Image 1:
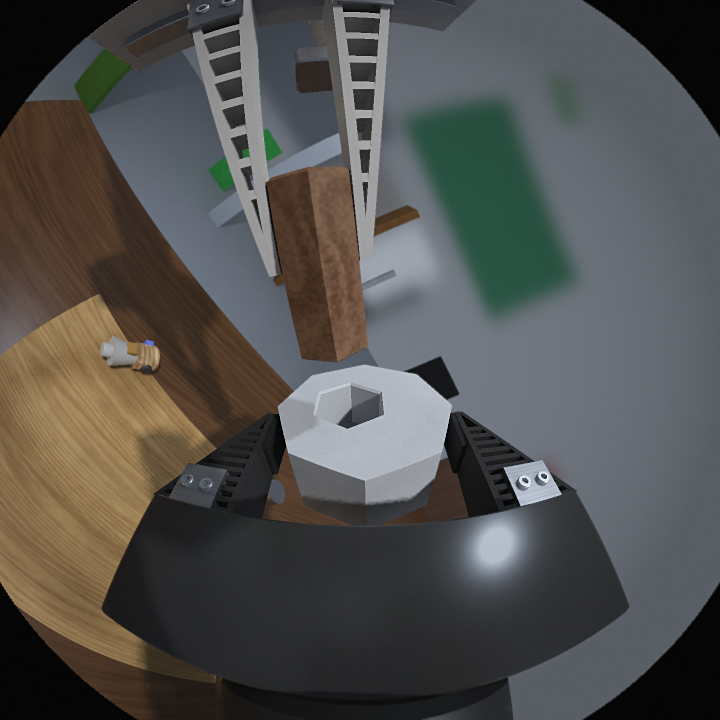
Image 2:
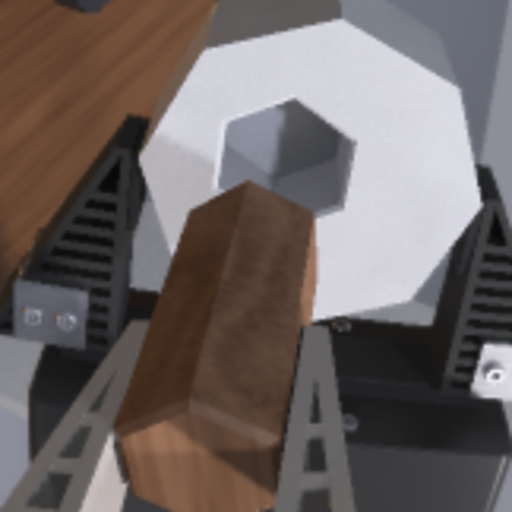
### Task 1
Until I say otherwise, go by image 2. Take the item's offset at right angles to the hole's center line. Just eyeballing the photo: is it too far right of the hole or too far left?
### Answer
It's too far left.
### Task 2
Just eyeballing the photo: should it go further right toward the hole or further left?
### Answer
It should go further right.
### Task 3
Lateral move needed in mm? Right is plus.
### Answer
4.7 mm
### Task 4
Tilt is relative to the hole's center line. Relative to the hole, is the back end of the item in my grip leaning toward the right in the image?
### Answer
No
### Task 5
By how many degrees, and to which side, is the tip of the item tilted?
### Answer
5.4° to the right
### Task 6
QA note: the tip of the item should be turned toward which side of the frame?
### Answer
Left
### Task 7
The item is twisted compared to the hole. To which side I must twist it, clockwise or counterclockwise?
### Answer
Clockwise
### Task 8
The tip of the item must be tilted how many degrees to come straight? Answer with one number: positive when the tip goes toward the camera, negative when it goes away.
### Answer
-4.0°
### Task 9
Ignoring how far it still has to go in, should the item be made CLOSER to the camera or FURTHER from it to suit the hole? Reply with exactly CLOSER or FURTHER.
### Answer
CLOSER
